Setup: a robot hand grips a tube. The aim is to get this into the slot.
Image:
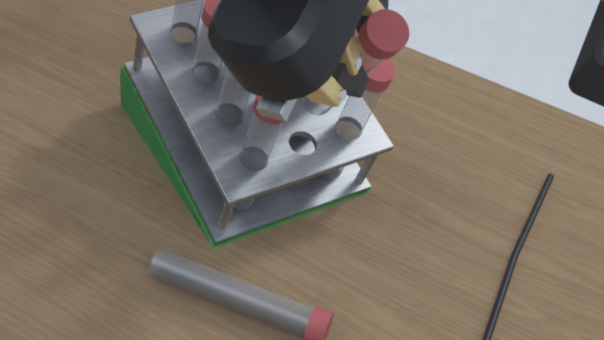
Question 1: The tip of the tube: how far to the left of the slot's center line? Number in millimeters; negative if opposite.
1.6
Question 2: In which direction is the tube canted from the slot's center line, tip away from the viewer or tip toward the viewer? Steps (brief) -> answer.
If it were straight, the tube would be seen about 40° from end-on
It's seen about 24° from end-on
Its rear end leans 40 - 24 = 16° toward the viewer, so its tip points away from the viewer
Final answer: away
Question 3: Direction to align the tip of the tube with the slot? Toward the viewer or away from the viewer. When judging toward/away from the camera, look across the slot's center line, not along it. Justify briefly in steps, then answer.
Tip at [316, 101], slot at [302, 142]
Gap along the axis ≈ 43.4 mm
Pushed straight in, it lands at [296, 151]
Its miss has a component of 10.1 px toward the viewer
Scale that way ≈ 1.55 px/mm
Offset = 10.1 / 1.55 = 6.5 mm
Final answer: away
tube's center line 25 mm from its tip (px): [332, 85]
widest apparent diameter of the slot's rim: 29 px
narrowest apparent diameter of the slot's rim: 23 px
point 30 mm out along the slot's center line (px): [316, 109]
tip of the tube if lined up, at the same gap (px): [323, 93]
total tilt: 19°
